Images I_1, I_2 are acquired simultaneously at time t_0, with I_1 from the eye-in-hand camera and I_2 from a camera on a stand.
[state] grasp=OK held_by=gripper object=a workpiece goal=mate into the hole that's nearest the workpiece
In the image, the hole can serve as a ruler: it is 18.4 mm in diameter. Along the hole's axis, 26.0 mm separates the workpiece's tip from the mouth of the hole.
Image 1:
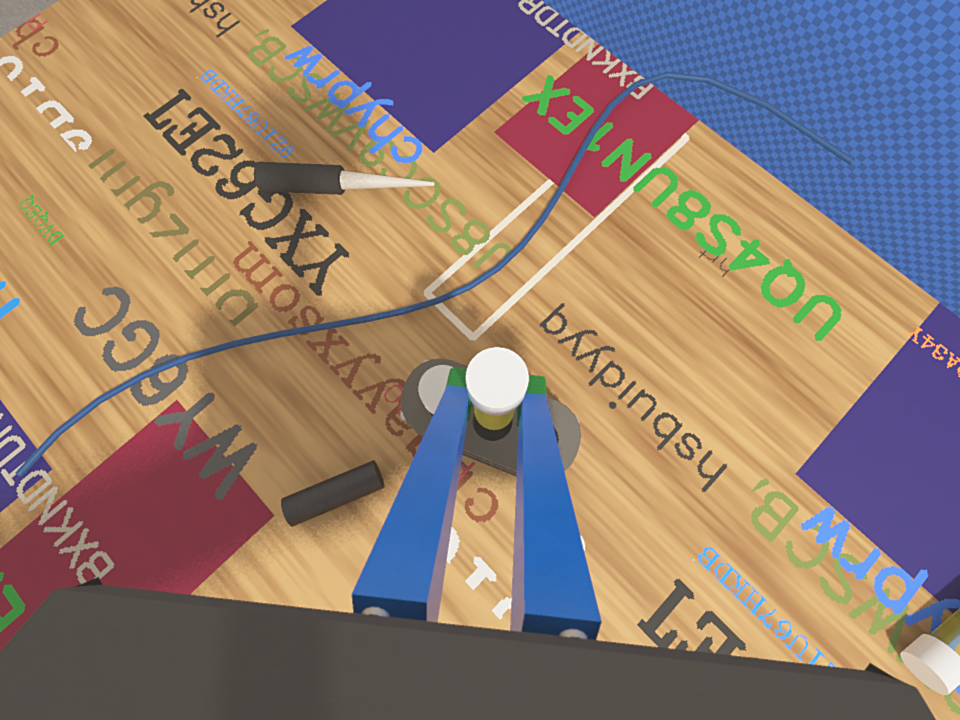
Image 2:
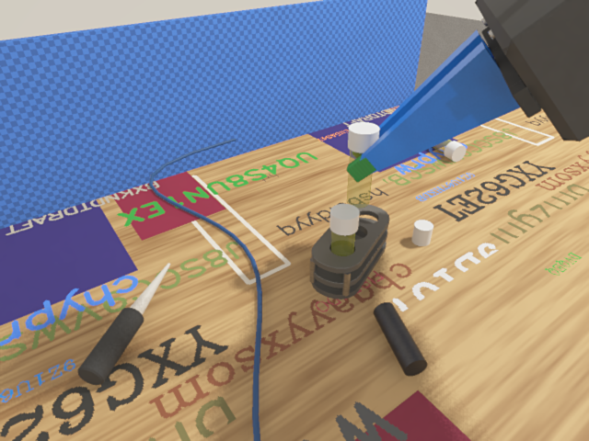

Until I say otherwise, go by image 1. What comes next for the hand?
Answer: It's lined up and straight, so slide it straight in.
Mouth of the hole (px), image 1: (492, 420)
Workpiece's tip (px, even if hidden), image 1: (494, 410)
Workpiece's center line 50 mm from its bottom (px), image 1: (496, 382)
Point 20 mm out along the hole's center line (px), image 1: (493, 413)
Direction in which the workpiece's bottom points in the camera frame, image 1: [0.01, 0.27, 0.96]
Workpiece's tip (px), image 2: (357, 202)
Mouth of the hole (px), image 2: (355, 231)
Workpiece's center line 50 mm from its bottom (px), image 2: (363, 137)
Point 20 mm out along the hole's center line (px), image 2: (357, 209)
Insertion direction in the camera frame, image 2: [0.02, 0.82, 0.58]
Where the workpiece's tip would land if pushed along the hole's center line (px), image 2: (355, 231)
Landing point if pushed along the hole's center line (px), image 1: (493, 420)
